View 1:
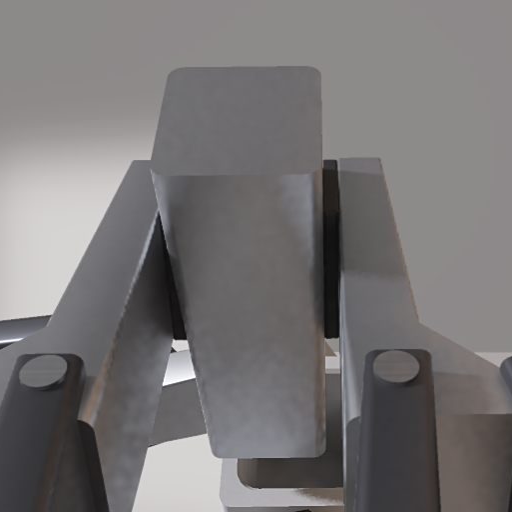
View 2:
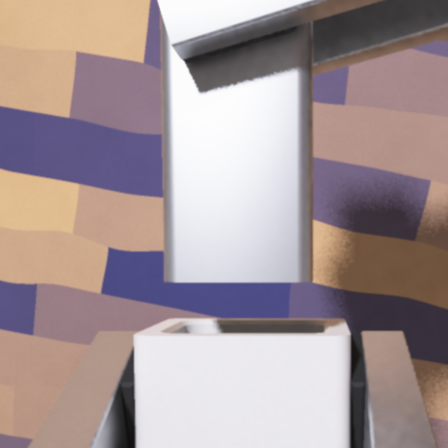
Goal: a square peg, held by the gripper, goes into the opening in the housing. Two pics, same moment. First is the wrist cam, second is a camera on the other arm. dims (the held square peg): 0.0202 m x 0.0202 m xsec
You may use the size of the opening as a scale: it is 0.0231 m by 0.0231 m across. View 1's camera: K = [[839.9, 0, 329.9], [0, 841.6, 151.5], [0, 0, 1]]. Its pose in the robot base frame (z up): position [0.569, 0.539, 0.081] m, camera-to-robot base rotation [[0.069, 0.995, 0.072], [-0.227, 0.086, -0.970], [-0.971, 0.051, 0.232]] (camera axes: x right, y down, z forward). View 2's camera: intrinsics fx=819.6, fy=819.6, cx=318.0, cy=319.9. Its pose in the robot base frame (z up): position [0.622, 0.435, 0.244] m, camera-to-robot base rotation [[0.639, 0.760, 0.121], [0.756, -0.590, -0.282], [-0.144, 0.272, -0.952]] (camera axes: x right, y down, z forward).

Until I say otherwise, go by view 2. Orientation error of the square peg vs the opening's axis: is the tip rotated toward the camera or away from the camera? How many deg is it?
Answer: 0°
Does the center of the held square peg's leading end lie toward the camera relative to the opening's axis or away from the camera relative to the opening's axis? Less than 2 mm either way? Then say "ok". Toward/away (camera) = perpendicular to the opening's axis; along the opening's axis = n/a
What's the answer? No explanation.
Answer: toward
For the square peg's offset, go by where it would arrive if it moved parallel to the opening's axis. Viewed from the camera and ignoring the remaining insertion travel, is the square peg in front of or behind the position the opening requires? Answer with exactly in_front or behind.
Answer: in_front
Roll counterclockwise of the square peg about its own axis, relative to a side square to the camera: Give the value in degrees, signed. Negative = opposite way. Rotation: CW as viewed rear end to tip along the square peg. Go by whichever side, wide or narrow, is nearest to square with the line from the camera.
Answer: -5
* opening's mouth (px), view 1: [304, 426]
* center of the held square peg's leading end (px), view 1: [270, 404]
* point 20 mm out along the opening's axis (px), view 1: [301, 368]
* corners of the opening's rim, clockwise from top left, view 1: [247, 372], [363, 371], [368, 485], [239, 487]
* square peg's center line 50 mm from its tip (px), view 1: [251, 223]
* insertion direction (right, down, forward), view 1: [0.00, 0.72, 0.69]
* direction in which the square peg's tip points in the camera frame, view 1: [0.00, 0.72, 0.69]
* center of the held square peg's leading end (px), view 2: [243, 279]
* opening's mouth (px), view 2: [250, 326]
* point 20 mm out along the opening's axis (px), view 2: [249, 195]
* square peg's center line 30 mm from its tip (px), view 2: [242, 70]
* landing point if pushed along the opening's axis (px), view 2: [244, 329]
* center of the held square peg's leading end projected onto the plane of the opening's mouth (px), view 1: [272, 424]
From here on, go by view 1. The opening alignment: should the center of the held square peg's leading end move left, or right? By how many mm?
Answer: right, 6.0 mm
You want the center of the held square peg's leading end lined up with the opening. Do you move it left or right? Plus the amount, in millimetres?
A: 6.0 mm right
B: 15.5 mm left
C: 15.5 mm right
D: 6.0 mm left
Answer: A
